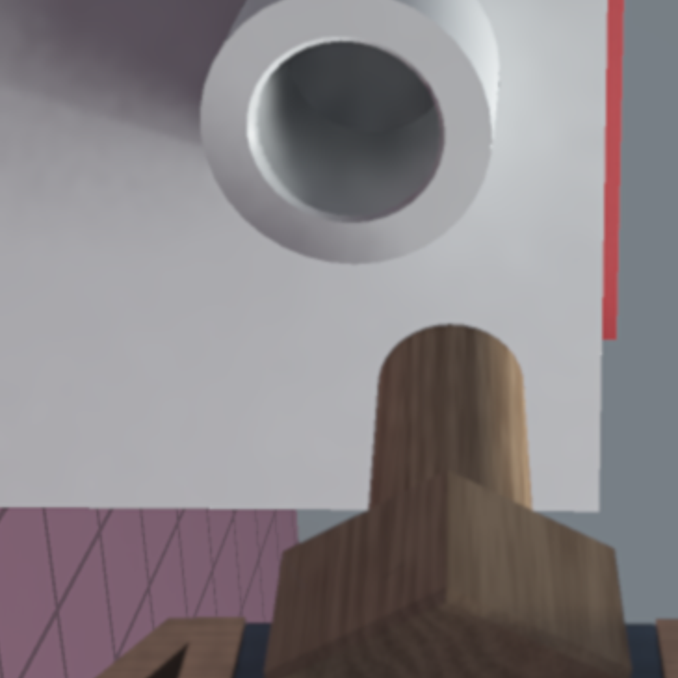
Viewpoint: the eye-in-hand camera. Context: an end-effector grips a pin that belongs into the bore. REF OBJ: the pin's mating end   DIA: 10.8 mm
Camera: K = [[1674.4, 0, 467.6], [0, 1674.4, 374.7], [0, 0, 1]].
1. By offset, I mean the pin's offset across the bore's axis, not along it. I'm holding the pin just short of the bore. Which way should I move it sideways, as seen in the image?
Left.

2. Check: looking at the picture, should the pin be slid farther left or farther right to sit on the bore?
Farther left

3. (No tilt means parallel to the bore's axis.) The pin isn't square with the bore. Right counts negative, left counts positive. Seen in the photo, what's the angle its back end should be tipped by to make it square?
3°

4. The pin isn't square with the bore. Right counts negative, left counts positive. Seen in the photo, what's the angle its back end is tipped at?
-3°

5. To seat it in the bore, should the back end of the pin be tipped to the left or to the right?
left

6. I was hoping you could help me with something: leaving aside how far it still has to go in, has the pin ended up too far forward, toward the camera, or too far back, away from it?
back

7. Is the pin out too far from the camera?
Yes

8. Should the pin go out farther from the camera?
No
